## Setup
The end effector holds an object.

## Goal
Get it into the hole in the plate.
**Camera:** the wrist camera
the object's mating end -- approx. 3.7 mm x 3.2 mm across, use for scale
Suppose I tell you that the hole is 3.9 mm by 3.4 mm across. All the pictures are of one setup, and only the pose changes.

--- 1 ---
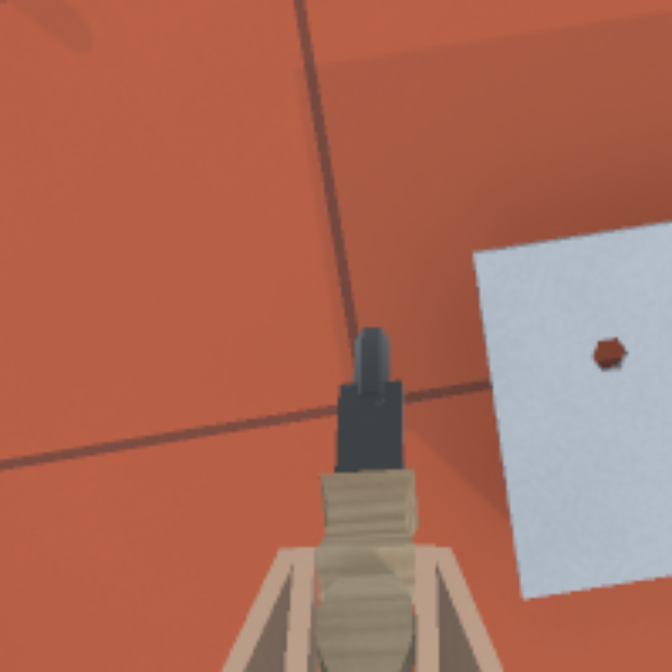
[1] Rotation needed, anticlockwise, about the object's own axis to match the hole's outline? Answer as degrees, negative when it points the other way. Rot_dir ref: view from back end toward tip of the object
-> 4
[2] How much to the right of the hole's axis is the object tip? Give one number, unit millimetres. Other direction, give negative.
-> -25.7
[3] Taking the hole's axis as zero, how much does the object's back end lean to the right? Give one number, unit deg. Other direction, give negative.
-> -3
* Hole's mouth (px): (609, 354)
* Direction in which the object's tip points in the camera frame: [0.00, -0.46, 0.89]

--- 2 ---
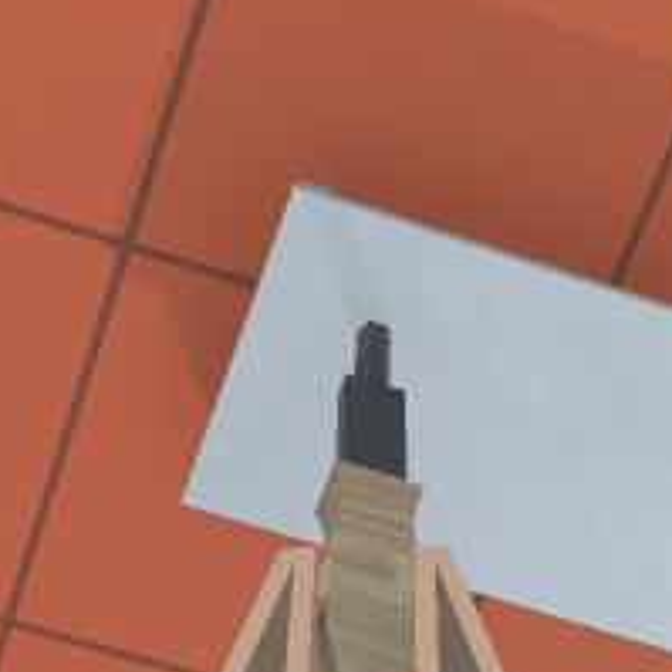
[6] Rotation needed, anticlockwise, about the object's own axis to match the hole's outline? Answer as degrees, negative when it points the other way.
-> 0
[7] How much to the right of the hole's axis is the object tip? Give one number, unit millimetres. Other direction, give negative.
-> 0.0
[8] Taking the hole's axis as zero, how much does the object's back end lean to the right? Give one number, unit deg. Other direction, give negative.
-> 0
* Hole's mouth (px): (373, 337)
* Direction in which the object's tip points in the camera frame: [0.00, -0.47, 0.88]

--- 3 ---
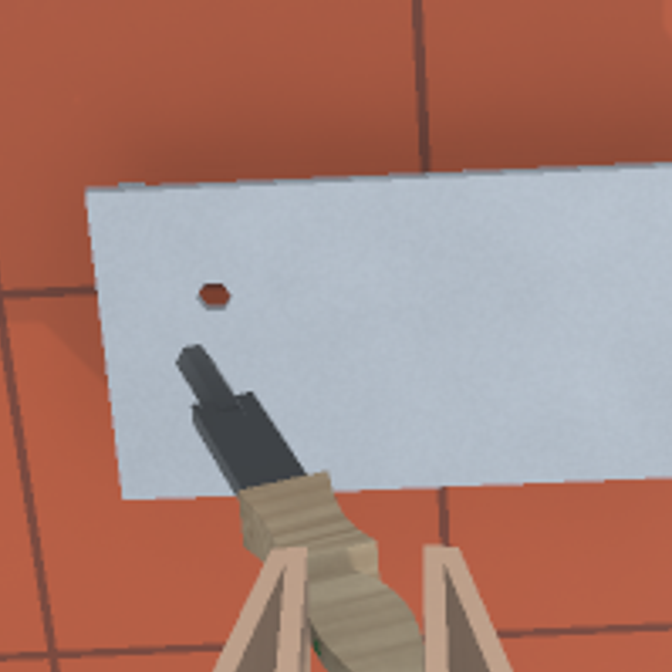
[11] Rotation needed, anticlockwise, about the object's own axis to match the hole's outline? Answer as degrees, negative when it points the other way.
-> -1
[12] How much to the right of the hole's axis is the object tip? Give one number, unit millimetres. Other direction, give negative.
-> -1.1
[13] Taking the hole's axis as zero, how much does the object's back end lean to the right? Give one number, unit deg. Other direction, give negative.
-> 19
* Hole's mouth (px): (214, 297)
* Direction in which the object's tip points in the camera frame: [-0.34, -0.43, 0.84]

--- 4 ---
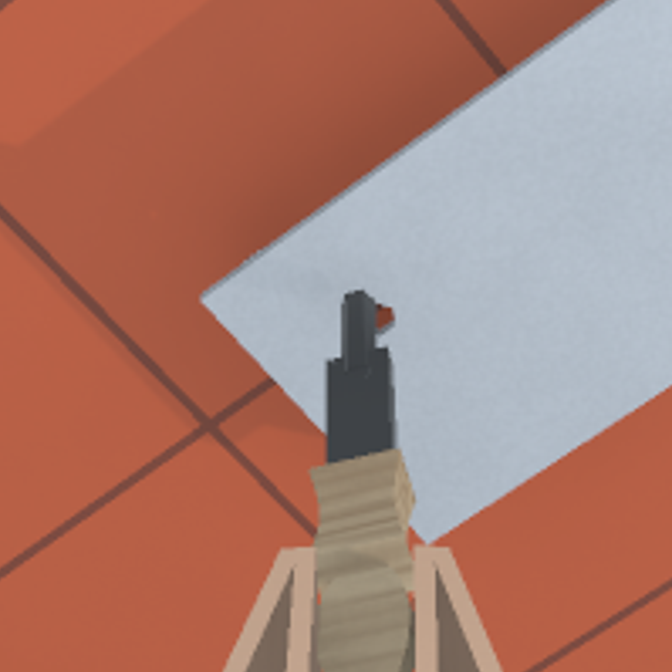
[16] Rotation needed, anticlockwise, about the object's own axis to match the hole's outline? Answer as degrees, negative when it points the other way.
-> 23
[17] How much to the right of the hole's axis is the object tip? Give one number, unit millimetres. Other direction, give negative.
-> -2.0
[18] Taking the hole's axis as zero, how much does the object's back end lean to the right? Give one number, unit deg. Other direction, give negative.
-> 0
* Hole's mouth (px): (378, 319)
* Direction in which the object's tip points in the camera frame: [-0.03, -0.53, 0.84]

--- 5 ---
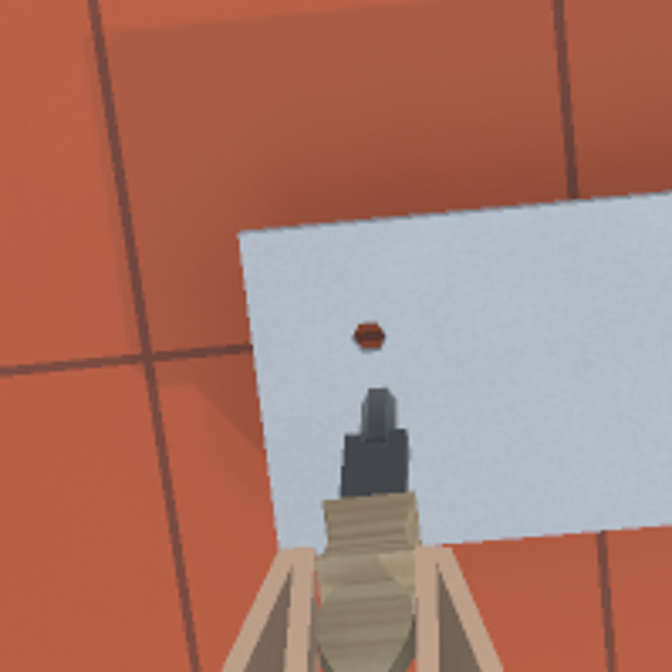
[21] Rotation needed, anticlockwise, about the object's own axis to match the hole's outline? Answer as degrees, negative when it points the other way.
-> -1
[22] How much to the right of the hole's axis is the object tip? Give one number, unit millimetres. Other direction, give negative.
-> 1.6
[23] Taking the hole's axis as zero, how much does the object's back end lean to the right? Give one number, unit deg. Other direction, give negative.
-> 0
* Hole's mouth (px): (369, 337)
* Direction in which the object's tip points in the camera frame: [0.01, -0.34, 0.94]

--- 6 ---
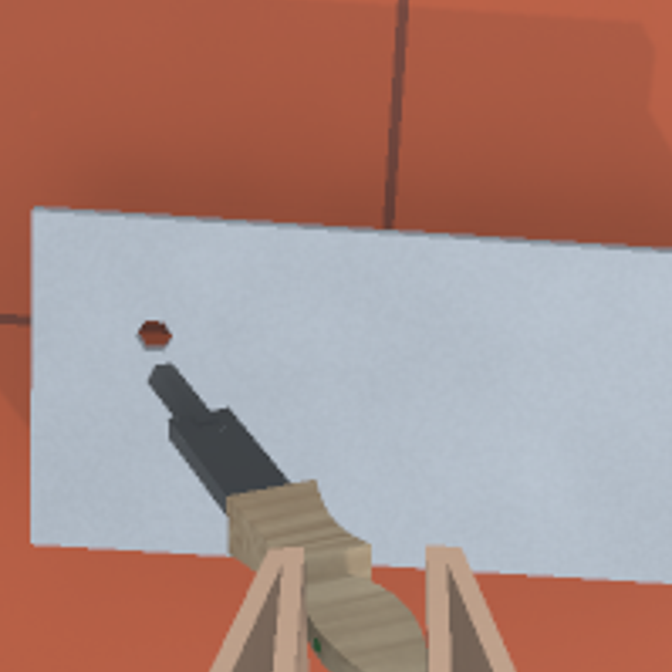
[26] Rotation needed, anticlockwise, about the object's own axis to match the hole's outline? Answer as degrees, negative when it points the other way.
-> -5
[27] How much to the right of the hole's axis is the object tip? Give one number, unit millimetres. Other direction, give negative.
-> 1.9
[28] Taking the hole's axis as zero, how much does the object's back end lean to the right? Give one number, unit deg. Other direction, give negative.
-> 22
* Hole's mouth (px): (154, 336)
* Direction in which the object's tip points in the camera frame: [-0.39, -0.39, 0.83]

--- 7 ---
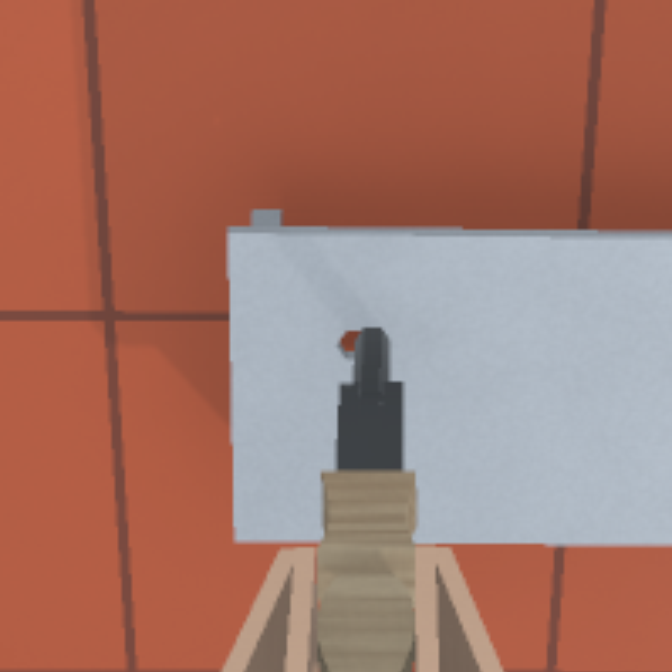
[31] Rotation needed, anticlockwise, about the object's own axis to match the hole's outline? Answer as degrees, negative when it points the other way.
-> -2
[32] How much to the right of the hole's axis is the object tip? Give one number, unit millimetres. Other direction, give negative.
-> 1.8
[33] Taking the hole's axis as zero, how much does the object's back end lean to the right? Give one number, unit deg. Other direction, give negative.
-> -1
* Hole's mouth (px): (355, 345)
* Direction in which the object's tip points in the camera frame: [0.00, -0.46, 0.89]

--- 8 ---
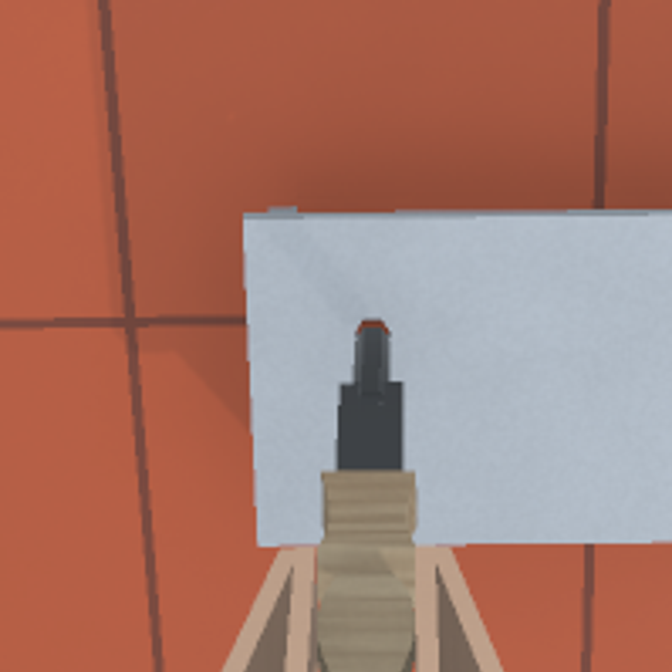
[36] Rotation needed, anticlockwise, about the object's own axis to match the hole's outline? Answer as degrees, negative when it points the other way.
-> 0
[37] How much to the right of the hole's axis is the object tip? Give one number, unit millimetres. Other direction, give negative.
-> 0.0
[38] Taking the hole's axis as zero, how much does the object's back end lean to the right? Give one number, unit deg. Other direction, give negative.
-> 0
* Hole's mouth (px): (372, 334)
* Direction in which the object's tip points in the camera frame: [0.00, -0.46, 0.89]
